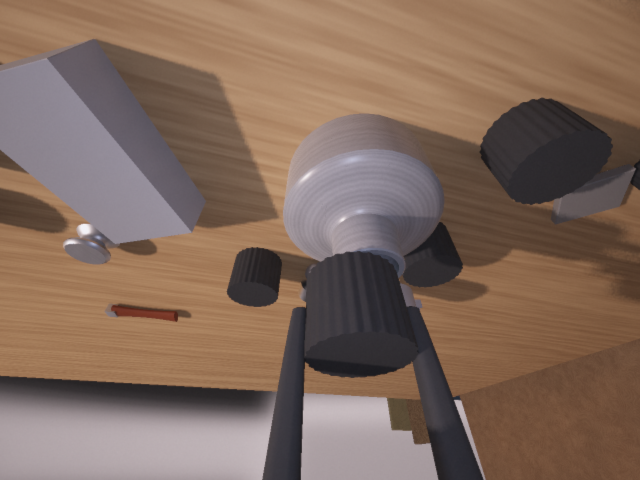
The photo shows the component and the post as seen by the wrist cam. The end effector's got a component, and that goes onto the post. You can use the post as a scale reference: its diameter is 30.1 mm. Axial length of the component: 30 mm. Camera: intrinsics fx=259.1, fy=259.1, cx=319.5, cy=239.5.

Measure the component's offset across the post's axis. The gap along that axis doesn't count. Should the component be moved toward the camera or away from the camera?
away from the camera

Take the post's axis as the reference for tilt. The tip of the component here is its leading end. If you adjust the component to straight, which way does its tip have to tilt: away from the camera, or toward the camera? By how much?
Toward the camera, 4 degrees

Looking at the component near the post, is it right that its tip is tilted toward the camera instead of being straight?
No

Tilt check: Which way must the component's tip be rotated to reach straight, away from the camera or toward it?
The tip must be rotated 4° toward the camera.

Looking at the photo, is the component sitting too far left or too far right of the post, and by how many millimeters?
Too far left, 7.8 mm

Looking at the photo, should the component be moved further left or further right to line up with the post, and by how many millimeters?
Further right, 7.8 mm
